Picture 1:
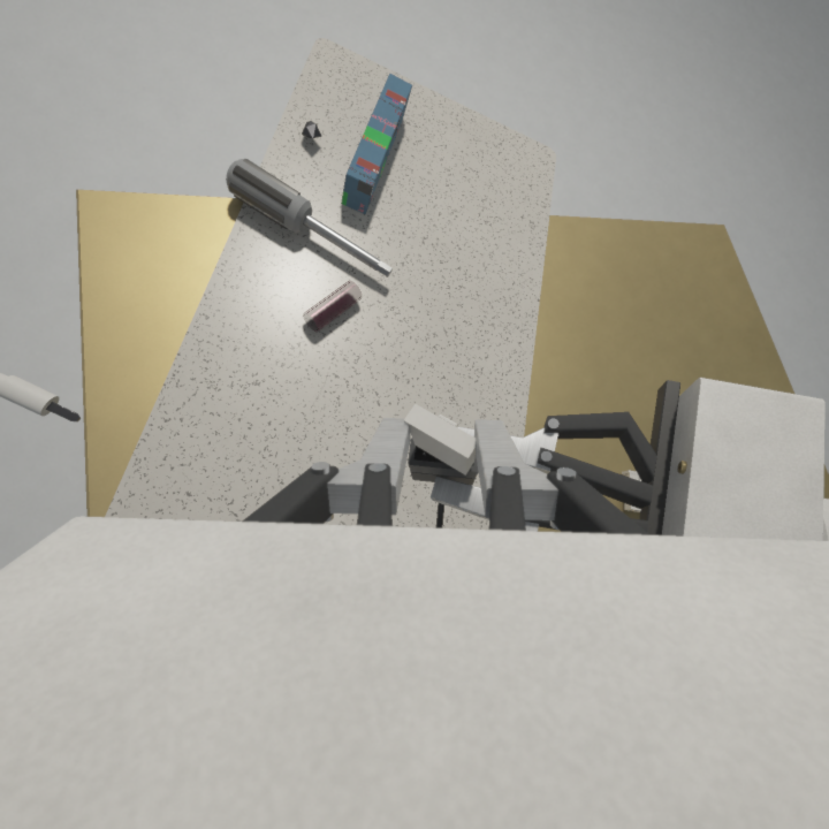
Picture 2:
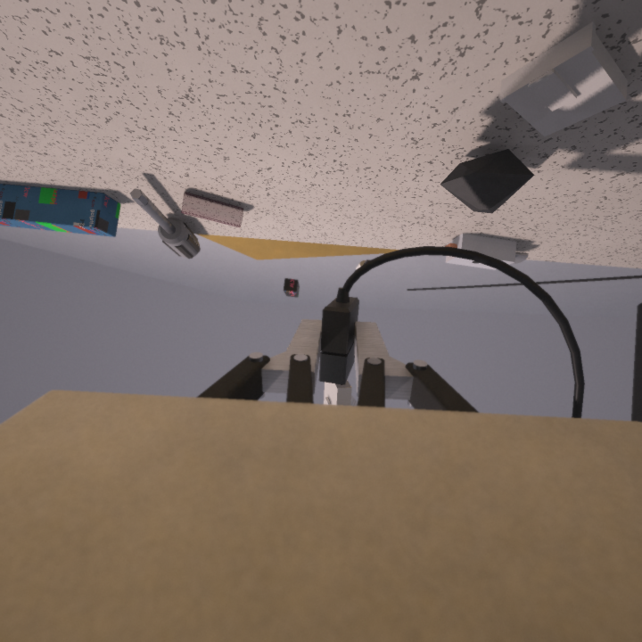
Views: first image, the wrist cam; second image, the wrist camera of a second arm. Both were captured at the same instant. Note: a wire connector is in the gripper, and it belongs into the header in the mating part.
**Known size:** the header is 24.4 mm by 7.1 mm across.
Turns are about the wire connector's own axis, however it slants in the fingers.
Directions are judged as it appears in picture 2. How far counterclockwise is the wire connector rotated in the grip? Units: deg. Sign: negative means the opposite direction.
31
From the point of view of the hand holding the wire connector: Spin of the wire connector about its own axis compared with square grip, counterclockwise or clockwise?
clockwise
